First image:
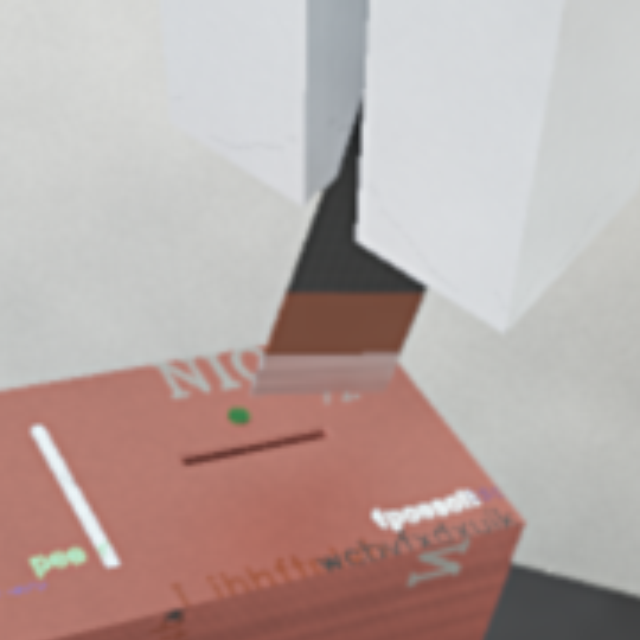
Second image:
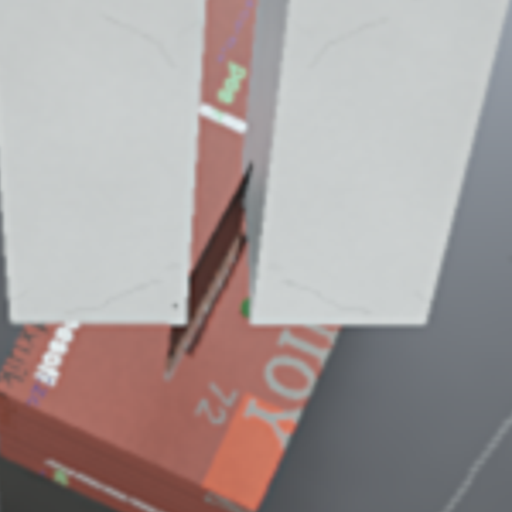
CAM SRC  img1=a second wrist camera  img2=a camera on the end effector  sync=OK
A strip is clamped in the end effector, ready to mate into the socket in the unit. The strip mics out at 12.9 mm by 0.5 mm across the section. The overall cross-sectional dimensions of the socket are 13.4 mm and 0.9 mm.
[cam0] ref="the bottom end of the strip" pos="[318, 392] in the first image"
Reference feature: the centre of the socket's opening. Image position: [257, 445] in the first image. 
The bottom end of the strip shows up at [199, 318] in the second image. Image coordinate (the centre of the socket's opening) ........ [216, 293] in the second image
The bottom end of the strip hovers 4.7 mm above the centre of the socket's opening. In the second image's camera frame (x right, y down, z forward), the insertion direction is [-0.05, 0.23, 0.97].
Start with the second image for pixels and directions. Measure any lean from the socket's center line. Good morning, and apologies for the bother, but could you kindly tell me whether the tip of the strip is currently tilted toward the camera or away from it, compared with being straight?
Away
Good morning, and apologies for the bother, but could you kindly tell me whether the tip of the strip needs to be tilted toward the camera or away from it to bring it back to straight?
Toward
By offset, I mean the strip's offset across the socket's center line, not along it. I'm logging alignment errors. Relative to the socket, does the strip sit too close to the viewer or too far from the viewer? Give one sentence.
It sits too close to the viewer.
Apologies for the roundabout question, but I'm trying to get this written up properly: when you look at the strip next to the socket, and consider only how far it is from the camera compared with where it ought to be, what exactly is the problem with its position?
It's too close to the camera
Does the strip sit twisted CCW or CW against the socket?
It sits twisted 3° CW.
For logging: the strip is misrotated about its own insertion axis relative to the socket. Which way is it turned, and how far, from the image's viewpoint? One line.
clockwise 3 degrees
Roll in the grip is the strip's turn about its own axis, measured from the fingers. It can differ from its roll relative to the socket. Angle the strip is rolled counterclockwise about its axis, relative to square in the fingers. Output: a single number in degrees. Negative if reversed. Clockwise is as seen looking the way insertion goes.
-28
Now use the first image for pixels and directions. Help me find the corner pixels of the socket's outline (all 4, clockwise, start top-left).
[181, 456], [324, 427], [329, 434], [186, 463]
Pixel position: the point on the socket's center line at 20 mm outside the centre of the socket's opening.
[301, 246]
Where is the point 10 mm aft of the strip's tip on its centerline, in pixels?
[357, 292]
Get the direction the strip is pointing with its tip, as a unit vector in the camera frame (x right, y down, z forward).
[-0.30, 0.76, 0.57]
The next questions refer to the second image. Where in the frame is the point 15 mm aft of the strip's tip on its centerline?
[207, 276]
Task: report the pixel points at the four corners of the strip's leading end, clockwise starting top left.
[230, 257], [235, 259], [169, 380], [164, 378]
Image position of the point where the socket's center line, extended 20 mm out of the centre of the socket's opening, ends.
[241, 204]
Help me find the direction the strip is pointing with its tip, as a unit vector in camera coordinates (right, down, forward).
[0.00, 0.10, 0.99]
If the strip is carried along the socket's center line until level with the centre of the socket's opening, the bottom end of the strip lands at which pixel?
[195, 336]
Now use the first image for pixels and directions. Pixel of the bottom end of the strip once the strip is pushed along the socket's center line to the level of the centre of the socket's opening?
[307, 434]
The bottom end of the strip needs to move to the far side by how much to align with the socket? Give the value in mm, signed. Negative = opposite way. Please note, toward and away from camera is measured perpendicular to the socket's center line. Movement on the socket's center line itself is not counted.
-2.8
